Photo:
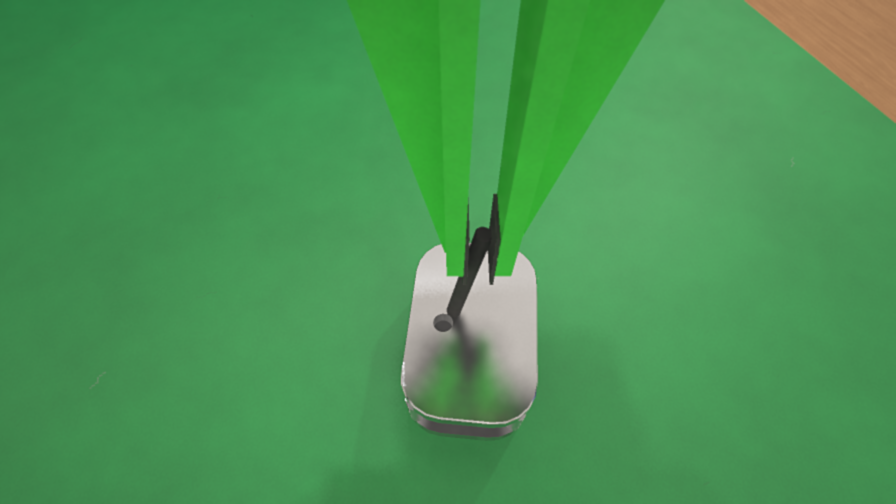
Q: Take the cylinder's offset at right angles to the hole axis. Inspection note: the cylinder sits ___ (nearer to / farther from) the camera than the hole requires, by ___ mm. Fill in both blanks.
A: Farther from, 4.1 mm
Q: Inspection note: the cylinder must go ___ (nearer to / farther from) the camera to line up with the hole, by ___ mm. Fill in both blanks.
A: Nearer to, 4.1 mm
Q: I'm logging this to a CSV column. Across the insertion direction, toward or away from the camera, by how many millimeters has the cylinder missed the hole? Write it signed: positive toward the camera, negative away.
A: -4.1
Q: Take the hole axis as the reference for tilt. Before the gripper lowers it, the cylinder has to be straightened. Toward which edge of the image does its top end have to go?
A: Left
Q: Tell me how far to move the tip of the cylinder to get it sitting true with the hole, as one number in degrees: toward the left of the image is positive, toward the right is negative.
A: -10°
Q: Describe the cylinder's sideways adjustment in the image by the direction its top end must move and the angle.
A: Left, 10°
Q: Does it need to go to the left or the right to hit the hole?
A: left
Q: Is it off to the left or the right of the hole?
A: right
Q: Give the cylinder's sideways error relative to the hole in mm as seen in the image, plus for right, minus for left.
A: +3.5 mm
